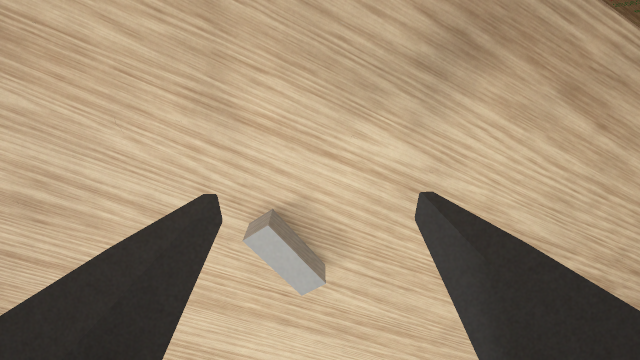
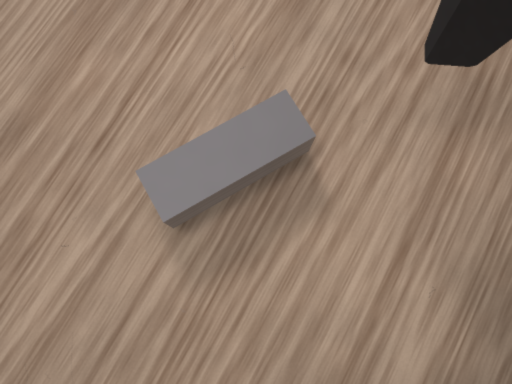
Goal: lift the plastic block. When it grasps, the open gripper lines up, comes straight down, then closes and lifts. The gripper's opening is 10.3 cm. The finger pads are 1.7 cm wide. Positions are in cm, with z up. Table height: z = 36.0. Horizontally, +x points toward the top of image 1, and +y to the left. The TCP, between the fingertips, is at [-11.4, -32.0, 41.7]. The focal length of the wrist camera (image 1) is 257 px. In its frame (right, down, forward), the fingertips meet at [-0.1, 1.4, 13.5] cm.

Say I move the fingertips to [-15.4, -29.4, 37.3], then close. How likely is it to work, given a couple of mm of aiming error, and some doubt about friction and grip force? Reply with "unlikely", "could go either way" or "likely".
unlikely

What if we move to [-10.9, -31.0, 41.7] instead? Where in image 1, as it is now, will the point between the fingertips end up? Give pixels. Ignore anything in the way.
[298, 198]

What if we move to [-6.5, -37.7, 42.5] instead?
[457, 115]

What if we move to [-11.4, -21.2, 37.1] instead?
[159, 169]

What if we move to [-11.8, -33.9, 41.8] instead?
[353, 213]

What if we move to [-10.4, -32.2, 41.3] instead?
[322, 185]

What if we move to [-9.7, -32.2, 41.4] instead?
[322, 173]
